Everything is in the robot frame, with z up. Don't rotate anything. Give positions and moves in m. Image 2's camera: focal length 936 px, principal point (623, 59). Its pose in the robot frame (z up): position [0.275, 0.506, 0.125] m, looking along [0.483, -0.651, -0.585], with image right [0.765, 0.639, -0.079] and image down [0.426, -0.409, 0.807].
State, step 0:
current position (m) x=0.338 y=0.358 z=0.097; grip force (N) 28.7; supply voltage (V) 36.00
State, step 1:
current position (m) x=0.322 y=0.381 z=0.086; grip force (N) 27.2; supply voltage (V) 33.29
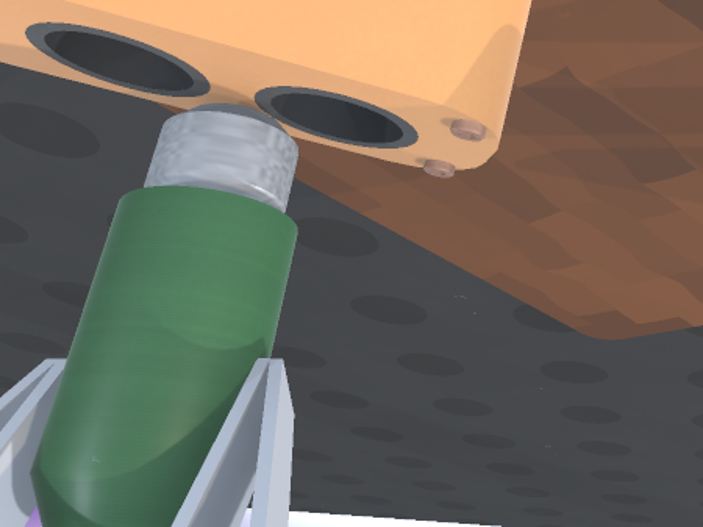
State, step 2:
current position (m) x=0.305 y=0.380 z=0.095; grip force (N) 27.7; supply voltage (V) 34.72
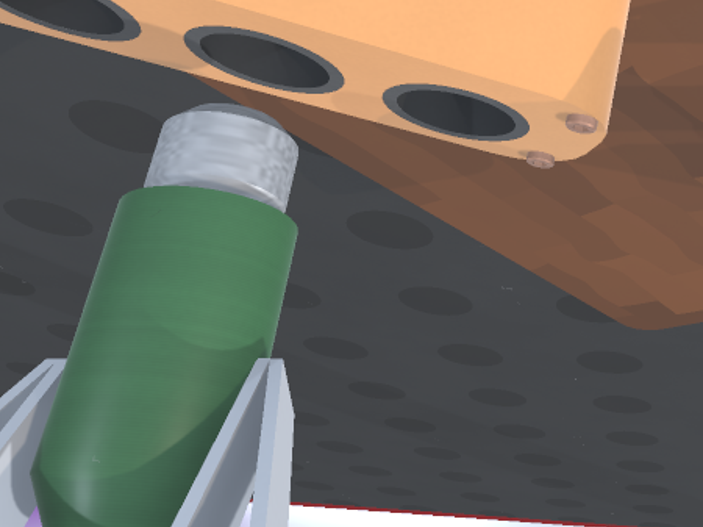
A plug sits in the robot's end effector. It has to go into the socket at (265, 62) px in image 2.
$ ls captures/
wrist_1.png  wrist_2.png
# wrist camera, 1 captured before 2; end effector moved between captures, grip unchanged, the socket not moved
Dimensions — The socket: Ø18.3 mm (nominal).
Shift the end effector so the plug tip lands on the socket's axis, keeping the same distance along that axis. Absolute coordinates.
x=0.306 y=0.380 z=0.095
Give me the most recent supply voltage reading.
34.72 V
